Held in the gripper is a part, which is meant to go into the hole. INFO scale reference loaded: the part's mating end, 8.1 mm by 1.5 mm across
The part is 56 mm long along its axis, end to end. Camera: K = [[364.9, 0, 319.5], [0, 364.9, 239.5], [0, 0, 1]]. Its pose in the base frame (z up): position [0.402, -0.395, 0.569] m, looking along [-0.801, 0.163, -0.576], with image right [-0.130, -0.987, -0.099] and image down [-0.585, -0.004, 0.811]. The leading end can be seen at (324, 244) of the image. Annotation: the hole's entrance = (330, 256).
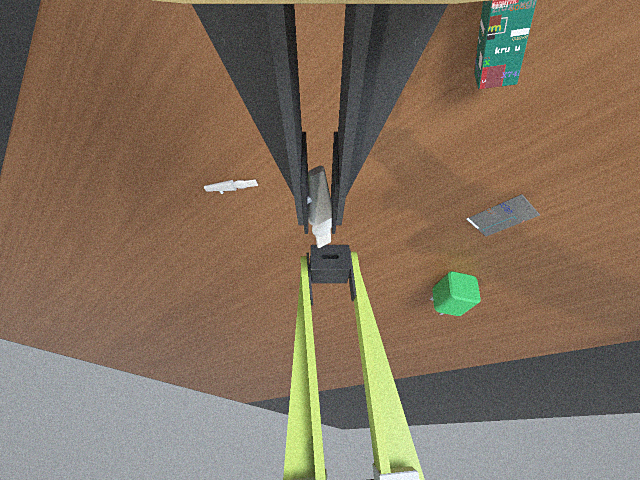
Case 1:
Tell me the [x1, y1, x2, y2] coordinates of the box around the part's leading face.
[317, 239, 331, 248]
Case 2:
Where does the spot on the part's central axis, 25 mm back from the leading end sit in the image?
(321, 216)
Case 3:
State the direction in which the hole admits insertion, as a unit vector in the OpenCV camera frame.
[0.00, 0.43, 0.90]
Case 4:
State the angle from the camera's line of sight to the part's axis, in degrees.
30
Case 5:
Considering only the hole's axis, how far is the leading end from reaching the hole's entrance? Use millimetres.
8.4 mm
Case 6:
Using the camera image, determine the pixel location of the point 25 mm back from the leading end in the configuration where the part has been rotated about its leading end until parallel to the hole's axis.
(324, 220)
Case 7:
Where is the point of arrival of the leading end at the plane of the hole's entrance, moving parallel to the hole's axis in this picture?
(324, 250)
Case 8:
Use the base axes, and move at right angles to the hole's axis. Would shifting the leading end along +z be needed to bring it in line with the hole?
Yes
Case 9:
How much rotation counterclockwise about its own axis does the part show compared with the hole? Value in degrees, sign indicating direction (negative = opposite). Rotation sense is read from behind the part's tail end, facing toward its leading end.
29
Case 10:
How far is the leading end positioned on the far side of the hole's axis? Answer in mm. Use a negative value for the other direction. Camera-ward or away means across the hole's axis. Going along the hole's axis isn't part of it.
3.3
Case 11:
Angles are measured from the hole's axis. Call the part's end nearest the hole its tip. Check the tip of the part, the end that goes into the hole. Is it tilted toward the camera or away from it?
Toward the camera
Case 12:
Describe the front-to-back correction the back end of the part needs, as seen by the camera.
Leaning toward the camera
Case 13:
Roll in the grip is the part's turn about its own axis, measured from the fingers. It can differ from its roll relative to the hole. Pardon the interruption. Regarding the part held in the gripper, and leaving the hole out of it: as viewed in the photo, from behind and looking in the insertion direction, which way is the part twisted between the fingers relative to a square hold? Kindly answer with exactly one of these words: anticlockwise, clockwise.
anticlockwise
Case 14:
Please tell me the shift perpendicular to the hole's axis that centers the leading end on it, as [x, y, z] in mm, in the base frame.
[-1.0, -3.4, 3.0]
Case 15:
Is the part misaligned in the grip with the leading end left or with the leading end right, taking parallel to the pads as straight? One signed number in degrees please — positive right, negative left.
4
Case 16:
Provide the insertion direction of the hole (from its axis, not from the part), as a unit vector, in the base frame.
[-0.98, 0.14, -0.17]
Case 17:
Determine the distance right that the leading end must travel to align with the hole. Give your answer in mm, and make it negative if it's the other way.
3.3
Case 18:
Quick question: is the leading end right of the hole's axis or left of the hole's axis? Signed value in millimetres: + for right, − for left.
-3.3
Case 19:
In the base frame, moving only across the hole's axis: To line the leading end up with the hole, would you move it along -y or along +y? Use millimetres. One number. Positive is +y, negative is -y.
-3.4
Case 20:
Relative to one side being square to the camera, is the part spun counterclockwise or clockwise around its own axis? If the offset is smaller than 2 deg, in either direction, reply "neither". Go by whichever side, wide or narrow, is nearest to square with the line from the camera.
Counterclockwise
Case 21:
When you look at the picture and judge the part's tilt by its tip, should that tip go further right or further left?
The tip should go further left.
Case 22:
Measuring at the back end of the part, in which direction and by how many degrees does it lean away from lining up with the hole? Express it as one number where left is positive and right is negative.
+4°
